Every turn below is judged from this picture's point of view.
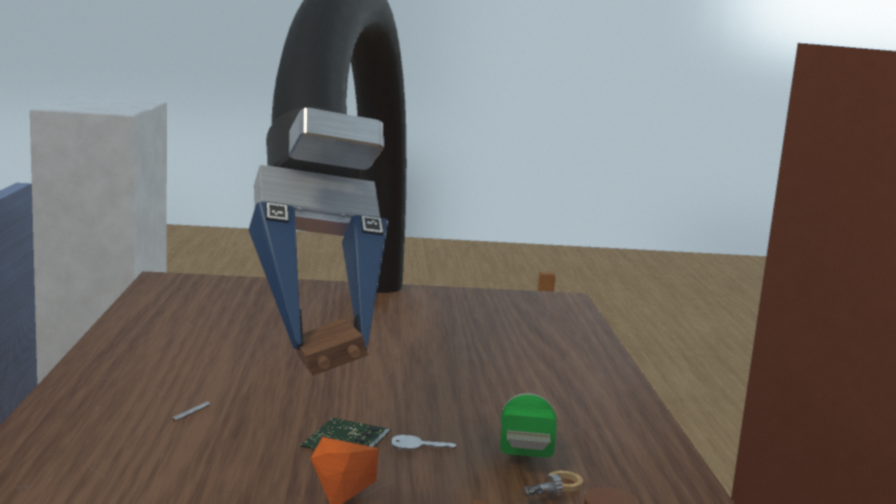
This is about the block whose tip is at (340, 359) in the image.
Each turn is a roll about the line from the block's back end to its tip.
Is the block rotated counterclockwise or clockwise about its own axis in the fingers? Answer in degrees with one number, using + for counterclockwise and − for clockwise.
26

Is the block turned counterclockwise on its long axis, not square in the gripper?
Yes
